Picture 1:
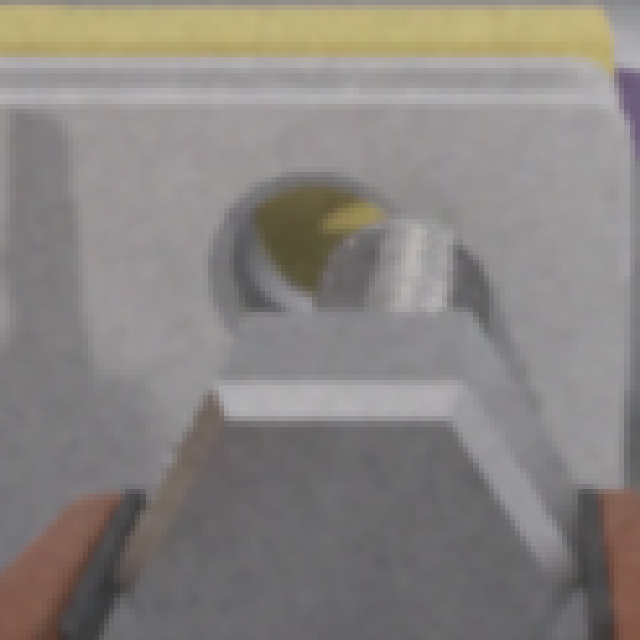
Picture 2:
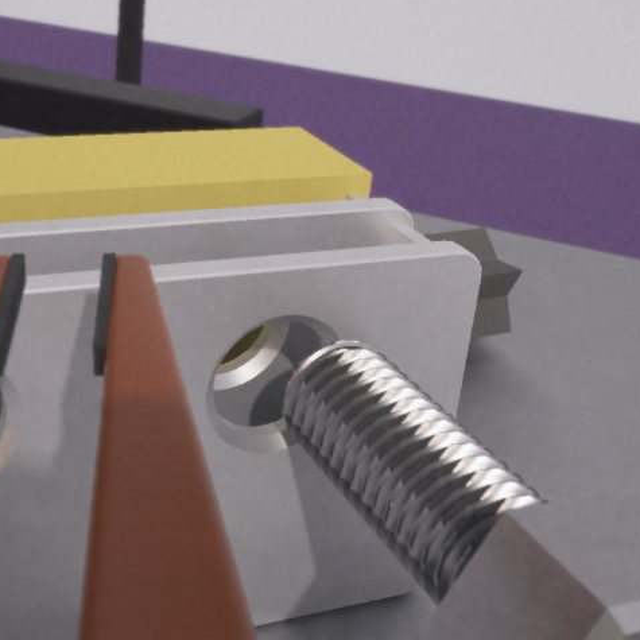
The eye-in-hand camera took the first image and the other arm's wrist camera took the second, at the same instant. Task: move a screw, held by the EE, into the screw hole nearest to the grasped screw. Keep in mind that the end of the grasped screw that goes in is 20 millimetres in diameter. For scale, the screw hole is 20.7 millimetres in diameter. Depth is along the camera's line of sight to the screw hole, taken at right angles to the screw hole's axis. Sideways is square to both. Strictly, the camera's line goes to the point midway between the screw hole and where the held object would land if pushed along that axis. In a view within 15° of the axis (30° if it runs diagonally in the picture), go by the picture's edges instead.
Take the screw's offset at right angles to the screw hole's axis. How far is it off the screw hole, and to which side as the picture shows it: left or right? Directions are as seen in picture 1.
10.5 mm to the right
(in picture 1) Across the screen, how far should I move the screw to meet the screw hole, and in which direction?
10.5 mm to the left
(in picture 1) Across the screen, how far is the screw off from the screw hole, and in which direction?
10.5 mm to the right
